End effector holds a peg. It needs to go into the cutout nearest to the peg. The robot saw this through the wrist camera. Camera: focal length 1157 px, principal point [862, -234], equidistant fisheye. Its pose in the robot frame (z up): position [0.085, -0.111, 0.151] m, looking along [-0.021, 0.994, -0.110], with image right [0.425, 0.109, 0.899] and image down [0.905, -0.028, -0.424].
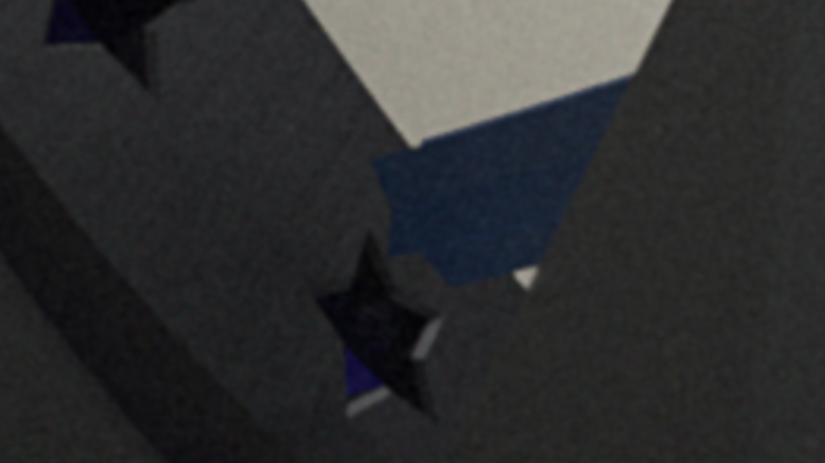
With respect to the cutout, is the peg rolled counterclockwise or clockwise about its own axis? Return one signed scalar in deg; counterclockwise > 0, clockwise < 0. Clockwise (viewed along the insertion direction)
-7
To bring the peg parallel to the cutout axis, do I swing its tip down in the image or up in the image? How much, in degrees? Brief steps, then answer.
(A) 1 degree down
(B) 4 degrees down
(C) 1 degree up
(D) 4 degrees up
Tip at [414, 213]
10 mm back along its center line: [484, 194]
If it were straight, that would be at [483, 188]
The difference has a component of 6.3 px down in the image
At about 9.27 px/mm, that's 6.3 / 9.27 = 0.7 mm
Its tail end leans asin(0.7 / 10) = 4° that way, so its tip points up in the image
Answer: B
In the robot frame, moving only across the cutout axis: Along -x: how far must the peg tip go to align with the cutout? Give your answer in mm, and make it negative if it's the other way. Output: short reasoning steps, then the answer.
Move down in the image ≈ 11.8 mm, along [0.97, -0.25, 0.00]
Move farther from the camera ≈ 0.6 mm, along [0.25, 0.97, 0.00]
x: 11.8 × 0.97 + 0.6 × 0.25 = 11.6 mm
Answer: -11.6
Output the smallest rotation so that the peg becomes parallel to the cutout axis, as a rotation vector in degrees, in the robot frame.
[-2, -3, 0]
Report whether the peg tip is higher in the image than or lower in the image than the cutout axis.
Higher
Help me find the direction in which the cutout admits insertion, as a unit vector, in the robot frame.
[0.00, 0.00, -1.00]
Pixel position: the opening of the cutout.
[382, 333]
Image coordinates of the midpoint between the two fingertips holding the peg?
[817, 80]
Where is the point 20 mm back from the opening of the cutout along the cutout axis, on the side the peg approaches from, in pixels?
[517, 292]
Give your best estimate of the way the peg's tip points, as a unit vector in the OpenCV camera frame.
[-0.92, 0.37, 0.15]
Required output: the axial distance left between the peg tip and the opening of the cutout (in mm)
11.2 mm
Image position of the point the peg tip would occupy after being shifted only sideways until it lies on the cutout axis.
[455, 311]
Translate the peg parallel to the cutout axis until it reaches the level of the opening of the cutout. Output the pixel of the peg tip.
[343, 238]
